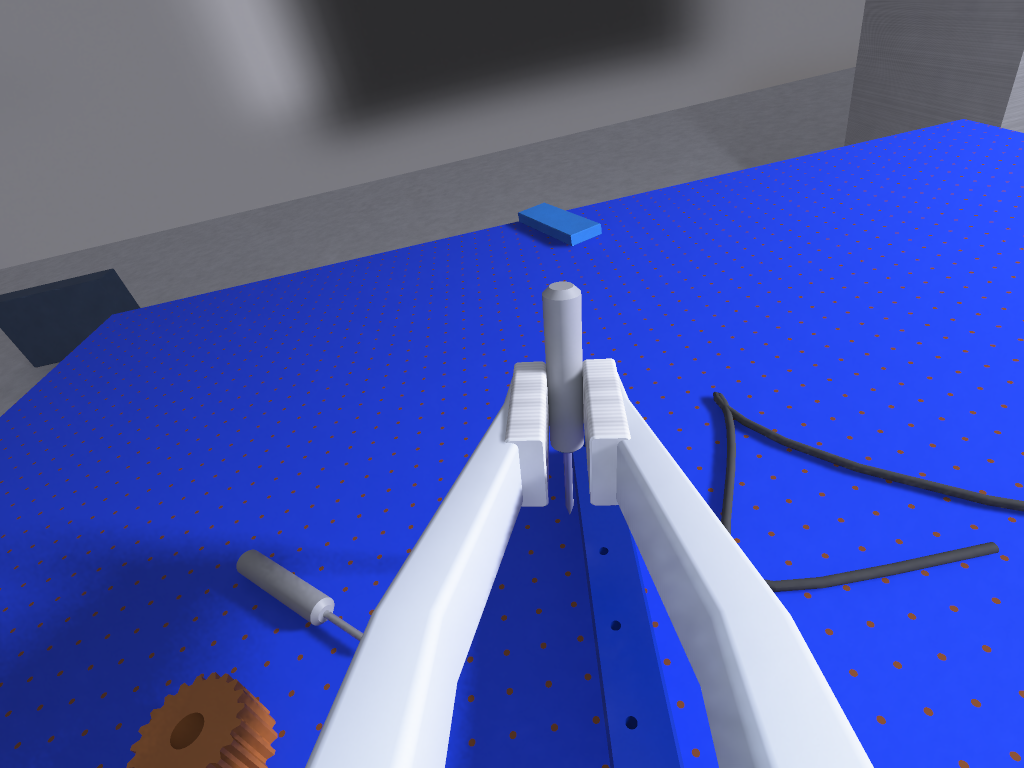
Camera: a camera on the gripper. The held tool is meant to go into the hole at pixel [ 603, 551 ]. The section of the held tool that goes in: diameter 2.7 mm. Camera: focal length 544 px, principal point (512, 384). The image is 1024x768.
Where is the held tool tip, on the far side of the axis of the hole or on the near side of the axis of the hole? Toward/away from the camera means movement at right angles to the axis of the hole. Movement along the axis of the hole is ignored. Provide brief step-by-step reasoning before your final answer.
Bottom at (569, 513), hole at (603, 551)
Gap along the axis ≈ 6.3 mm
Pushed straight in, it lands at (572, 525)
Its miss has a component of 30.1 px to the far side
Scale that way ≈ 2.44 px/mm
Offset = 30.1 / 2.44 = 12.3 mm
Answer: far side
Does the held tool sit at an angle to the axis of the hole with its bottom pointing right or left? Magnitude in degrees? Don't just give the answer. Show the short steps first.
Bottom at (569, 513)
50 mm back along its center line: (565, 389)
If it were straight, that would be at (545, 400)
The difference has a component of 20.9 px right
At about 3.43 px/mm, that's 20.9 / 3.43 = 6.1 mm
Its rear end leans asin(6.1 / 50) = 7° that way, so its bottom points left
Answer: 7° left
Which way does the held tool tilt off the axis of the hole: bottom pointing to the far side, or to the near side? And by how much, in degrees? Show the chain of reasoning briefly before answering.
If it were straight, the held tool would be seen about 40° from end-on
It's seen about 46° from end-on
Its rear end leans 46 - 40 = 6° to the far side, so its bottom points to the near side
Answer: 6° to the near side
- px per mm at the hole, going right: 3.1
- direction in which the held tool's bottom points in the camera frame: [0.08, 0.86, 0.51]
